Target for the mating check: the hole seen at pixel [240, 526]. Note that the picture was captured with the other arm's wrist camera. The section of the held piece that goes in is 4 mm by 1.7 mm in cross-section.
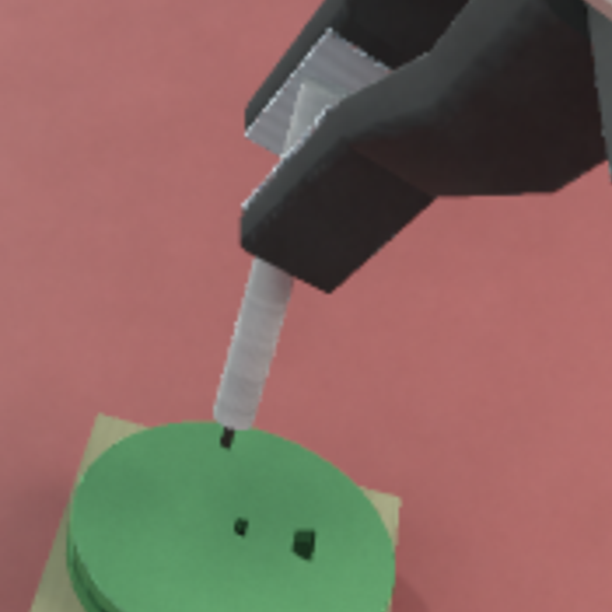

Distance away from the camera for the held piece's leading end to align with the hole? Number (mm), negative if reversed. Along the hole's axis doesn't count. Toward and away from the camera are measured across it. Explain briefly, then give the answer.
Tip at (225, 443), hole at (240, 526)
Gap along the axis ≈ 14.4 mm
Pushed straight in, it lands at (207, 507)
Its miss has a component of 8.6 px away from the camera
Scale that way ≈ 4.23 px/mm
Offset = 8.6 / 4.23 = 2.0 mm
So: -2.0
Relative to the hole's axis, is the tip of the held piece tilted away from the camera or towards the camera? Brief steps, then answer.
If it were straight, the held piece would be seen about 49° from end-on
It's seen about 61° from end-on
Its rear end leans 61 - 49 = 12° away from the camera, so its tip points towards the camera
So: towards
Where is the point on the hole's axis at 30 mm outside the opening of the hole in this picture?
(285, 386)
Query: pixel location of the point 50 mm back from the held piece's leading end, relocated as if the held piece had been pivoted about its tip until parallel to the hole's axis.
(307, 155)
